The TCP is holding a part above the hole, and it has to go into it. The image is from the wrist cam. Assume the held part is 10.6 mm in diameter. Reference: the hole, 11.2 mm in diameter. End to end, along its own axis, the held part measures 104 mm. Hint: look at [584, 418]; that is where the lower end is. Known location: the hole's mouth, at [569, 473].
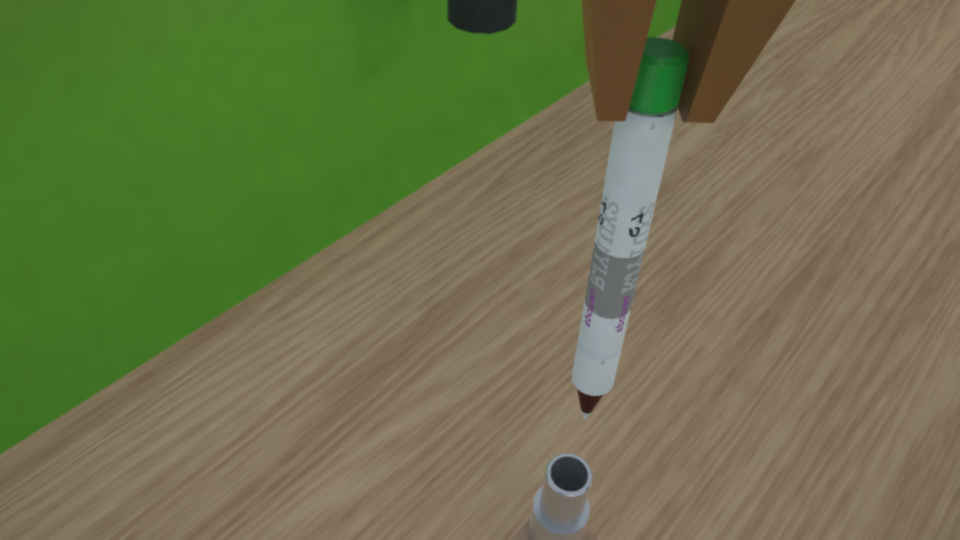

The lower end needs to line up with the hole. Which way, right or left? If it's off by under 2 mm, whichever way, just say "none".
none
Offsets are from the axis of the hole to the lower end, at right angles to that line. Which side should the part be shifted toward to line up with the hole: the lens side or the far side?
the lens side
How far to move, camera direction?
2.8 mm toward the camera.
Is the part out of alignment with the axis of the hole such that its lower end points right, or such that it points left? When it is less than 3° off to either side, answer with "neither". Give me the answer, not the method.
neither
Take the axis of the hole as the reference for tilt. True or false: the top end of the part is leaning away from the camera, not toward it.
True
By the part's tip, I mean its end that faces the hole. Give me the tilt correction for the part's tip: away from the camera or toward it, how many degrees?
Away from the camera, 4.5°
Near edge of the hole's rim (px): [565, 490]
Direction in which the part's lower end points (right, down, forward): [-0.02, 0.75, 0.66]
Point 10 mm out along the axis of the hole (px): [573, 456]
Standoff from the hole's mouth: 26.6 mm
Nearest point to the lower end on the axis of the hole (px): [580, 426]
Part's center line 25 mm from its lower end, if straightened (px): [598, 363]
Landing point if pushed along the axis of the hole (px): [573, 466]
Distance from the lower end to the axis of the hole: 2.8 mm
